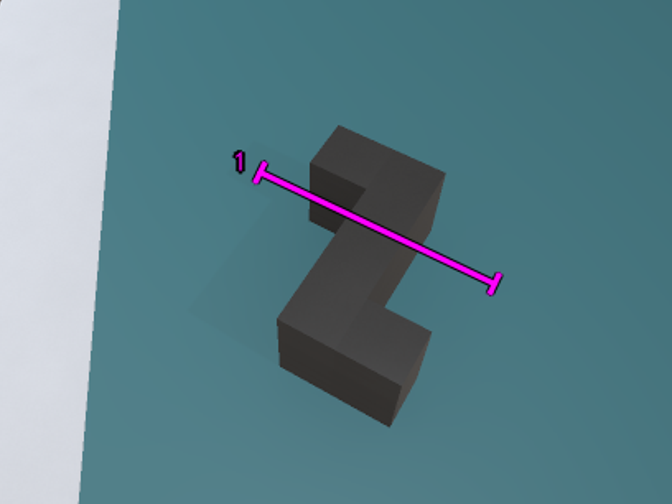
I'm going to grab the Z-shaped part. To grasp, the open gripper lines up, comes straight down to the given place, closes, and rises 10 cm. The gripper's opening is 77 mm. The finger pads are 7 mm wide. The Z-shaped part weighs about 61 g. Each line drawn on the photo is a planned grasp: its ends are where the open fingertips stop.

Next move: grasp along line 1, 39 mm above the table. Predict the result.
The fingers miss it, and close on air.
